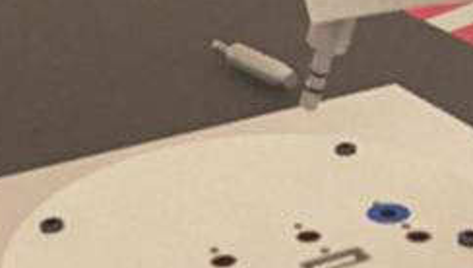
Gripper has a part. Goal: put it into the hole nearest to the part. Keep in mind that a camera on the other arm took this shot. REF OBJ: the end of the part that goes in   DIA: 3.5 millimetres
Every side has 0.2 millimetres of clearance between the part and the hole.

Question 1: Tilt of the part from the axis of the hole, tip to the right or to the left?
Left

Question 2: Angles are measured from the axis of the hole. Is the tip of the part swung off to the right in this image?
No.

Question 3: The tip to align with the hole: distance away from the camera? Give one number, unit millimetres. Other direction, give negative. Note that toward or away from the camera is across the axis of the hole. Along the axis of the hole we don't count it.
-2.1

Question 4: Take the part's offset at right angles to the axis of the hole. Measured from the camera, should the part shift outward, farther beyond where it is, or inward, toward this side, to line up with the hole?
Inward

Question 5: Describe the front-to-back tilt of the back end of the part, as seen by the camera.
Leaning toward the camera

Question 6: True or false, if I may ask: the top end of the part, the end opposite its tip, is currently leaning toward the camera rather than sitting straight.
True

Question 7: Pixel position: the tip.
[307, 108]

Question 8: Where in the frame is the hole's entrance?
[308, 236]

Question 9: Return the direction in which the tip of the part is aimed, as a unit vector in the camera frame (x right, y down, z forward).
[-0.24, 0.83, 0.51]

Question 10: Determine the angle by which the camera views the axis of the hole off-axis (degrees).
61

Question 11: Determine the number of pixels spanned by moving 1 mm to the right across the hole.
4.8

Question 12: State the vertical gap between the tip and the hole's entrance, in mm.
27.9

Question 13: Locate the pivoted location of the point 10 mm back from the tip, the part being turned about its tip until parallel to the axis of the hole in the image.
[305, 60]

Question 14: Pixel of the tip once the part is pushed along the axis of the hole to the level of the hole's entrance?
[313, 231]

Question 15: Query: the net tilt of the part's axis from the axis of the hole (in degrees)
18
